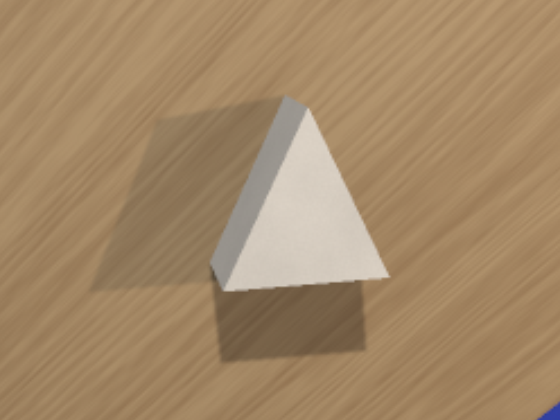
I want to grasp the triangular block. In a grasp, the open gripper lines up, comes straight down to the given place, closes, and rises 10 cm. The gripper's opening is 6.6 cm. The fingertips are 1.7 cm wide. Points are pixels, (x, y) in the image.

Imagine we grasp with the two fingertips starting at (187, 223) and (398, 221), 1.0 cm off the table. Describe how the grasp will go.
It's held firmly, and lifts cleanly.
